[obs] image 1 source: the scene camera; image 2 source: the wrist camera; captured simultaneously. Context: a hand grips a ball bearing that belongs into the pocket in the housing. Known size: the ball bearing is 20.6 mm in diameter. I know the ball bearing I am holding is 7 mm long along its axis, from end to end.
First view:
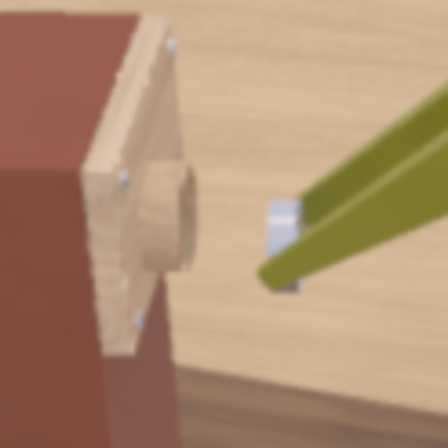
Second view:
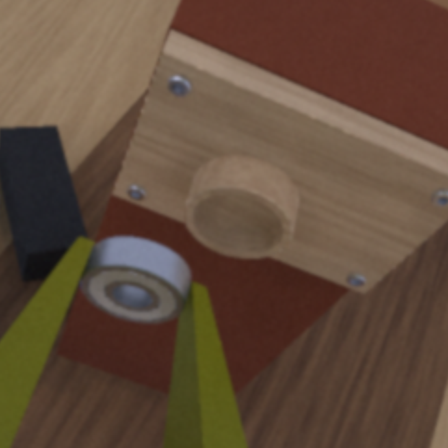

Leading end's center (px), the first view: (272, 246)
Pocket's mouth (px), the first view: (188, 217)
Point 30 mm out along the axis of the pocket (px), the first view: (315, 221)
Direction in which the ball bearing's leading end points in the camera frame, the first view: [-1.00, -0.02, 0.10]
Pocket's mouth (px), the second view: (237, 225)
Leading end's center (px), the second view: (140, 268)
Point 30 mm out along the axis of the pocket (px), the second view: (208, 339)
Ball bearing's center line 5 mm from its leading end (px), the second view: (134, 289)
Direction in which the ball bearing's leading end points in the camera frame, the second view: [0.18, -0.82, 0.55]
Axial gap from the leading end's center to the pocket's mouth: 23 mm
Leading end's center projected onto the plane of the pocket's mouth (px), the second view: (168, 185)
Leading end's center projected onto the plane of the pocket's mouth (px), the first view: (174, 243)

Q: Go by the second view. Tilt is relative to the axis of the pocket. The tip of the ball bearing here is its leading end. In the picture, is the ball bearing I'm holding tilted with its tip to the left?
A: Yes

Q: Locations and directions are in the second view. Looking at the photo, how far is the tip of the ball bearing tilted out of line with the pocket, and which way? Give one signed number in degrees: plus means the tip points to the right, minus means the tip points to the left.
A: -3°

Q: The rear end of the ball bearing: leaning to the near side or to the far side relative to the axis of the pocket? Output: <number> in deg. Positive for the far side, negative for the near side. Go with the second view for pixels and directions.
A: 0

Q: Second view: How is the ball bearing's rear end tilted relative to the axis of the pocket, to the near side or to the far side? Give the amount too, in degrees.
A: 0°

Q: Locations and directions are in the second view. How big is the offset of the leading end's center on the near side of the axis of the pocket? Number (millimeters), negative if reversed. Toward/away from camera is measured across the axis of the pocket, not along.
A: 7

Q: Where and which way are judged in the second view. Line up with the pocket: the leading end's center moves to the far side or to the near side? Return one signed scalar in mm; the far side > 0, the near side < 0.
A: 7

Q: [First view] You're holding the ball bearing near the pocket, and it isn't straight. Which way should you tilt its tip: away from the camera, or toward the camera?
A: away

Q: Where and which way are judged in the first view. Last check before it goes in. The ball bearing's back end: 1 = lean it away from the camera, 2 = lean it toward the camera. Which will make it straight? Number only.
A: 2
